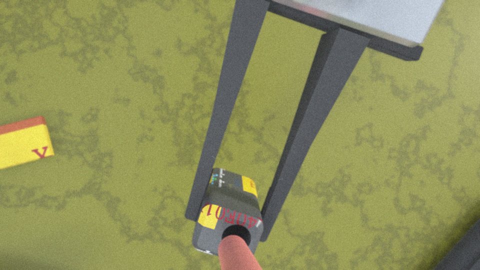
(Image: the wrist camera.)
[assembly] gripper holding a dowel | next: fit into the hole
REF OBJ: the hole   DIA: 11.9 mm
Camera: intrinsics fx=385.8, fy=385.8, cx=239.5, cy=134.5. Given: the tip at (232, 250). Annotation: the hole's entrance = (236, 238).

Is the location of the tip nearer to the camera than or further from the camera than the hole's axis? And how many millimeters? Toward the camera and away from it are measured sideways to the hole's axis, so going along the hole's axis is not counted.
0.1 mm further
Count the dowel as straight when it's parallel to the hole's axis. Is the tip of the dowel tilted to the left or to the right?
The tip is tilted to the left.
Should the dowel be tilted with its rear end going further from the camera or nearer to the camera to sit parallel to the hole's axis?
further
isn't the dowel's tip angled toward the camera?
no
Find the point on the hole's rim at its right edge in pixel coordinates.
(251, 237)
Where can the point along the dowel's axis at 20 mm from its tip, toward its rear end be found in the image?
(237, 261)
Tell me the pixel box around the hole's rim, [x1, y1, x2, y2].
[221, 224, 251, 252]
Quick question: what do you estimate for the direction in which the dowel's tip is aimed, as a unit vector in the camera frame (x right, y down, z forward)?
[-0.09, 0.11, 0.99]
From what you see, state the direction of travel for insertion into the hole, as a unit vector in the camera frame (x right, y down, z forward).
[-0.03, -0.18, 0.98]
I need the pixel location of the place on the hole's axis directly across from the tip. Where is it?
(236, 249)
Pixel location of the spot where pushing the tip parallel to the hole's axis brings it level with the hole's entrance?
(232, 238)
